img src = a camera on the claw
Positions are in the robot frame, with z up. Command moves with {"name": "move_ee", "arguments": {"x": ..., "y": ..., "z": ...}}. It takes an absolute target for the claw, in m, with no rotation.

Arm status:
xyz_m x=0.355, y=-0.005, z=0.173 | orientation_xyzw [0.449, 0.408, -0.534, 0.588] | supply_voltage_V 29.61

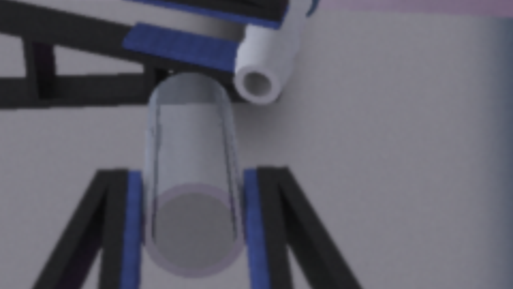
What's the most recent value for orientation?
[0.449, 0.408, -0.534, 0.588]
